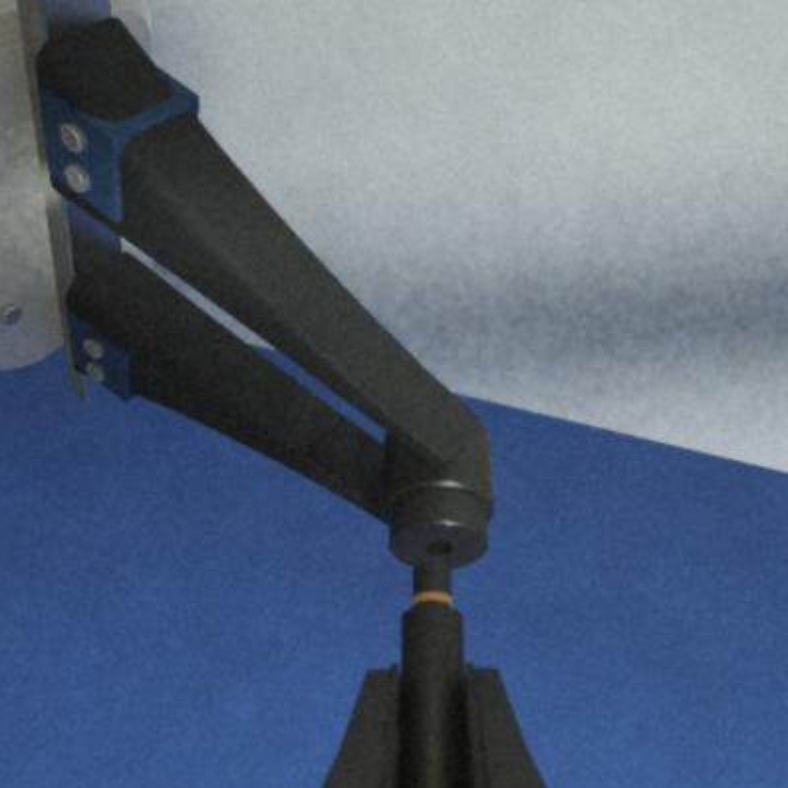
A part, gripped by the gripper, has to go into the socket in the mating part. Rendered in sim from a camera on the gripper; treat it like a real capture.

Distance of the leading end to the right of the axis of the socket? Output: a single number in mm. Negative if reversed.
-1
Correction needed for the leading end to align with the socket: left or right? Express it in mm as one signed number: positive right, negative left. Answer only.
+1
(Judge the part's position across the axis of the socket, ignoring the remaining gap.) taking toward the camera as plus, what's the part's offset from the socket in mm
+45 mm
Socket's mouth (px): (438, 548)
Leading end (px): (431, 569)
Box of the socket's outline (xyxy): [424, 541, 452, 555]
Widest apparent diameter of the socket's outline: 29 px
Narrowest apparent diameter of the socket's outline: 14 px
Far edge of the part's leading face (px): (432, 577)
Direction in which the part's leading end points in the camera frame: [0.00, -0.87, 0.50]
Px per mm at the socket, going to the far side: 2.7
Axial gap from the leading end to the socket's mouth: 28 mm
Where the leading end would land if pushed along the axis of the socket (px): (429, 387)
